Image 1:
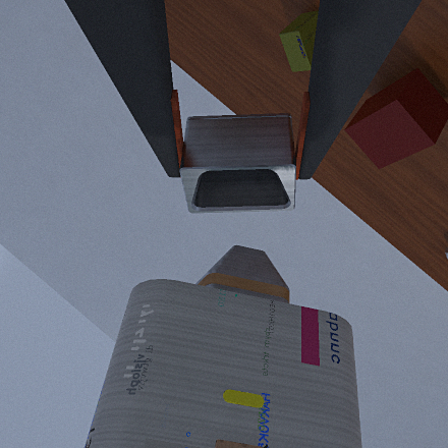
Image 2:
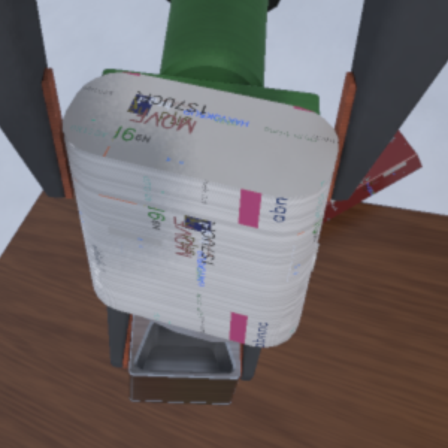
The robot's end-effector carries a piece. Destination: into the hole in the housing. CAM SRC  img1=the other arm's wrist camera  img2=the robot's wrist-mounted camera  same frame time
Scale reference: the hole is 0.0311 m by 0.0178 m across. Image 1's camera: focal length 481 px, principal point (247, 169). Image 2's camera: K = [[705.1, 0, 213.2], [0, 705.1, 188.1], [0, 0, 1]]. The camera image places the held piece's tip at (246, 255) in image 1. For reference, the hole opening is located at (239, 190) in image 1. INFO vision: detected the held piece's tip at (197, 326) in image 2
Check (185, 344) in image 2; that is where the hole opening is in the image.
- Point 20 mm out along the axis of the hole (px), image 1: (238, 243)
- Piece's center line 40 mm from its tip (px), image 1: (232, 394)
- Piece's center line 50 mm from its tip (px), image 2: (198, 223)
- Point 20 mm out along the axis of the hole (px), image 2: (190, 316)
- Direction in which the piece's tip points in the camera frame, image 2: [-0.02, 0.65, 0.76]
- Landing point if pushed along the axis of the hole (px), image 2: (192, 355)
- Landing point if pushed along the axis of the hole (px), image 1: (247, 198)
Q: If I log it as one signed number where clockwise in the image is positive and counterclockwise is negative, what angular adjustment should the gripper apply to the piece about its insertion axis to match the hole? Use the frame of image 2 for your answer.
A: -16°
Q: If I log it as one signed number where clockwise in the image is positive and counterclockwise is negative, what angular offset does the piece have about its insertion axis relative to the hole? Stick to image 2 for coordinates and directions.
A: 16°
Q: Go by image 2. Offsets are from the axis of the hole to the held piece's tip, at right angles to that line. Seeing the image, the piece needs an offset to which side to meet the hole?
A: The left
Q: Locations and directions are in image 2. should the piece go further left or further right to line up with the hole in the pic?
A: further left
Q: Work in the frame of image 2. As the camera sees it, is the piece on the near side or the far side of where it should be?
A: the near side
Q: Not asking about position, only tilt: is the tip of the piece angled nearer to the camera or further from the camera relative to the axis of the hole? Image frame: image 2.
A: Nearer
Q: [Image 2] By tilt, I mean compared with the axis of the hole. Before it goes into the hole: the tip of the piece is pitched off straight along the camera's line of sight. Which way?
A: Toward the lens
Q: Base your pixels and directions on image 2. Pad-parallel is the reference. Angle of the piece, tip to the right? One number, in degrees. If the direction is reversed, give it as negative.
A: 0
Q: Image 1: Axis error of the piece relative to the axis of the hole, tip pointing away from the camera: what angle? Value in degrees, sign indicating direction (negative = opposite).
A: +3
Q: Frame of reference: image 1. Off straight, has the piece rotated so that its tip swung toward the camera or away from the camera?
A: Away from the camera
